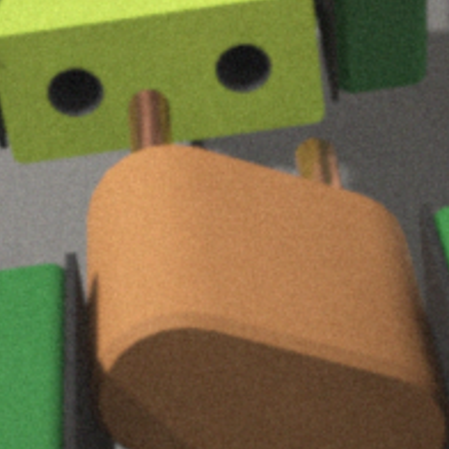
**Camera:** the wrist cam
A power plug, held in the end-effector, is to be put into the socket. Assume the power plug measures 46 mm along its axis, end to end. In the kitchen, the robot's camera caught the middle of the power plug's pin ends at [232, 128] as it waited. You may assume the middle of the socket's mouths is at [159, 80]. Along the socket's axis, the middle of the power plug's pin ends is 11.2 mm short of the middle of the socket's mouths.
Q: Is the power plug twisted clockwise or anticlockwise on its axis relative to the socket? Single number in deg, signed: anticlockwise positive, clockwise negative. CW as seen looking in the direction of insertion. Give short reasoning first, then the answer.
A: Across its tip, its midline runs from [130, 99] to [332, 157]
Matched to the socket, that would run from [125, 144] to [340, 113]
So it's rolled about 28° clockwise
Answer: -28
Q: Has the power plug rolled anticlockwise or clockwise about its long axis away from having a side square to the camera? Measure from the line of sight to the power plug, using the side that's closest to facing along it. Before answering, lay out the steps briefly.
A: Across its tip, its midline runs from [130, 99] to [332, 157]
Square to the camera, that would run from [125, 144] to [340, 113]
So it's rolled about 28° clockwise
Answer: clockwise
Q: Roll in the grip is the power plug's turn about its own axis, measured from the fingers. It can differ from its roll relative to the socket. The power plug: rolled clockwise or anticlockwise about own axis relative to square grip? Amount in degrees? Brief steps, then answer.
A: Across its tip, its midline runs from [130, 99] to [332, 157]
Square in the fingers, that would run from [125, 144] to [340, 113]
So it's rolled about 28° clockwise
Answer: clockwise, 28 deg
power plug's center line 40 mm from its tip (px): [267, 374]
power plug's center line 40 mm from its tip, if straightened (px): [267, 374]
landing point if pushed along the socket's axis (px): [225, 75]
